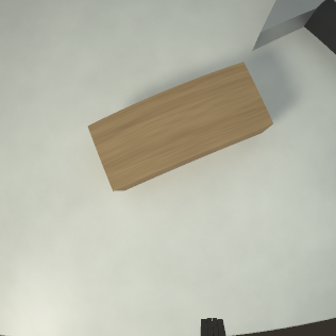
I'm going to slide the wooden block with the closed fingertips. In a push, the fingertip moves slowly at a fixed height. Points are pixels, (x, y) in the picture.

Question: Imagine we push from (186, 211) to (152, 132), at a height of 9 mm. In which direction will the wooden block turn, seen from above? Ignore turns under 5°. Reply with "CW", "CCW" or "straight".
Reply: CW

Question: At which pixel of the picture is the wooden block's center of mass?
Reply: (180, 127)

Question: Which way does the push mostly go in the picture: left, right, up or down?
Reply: up
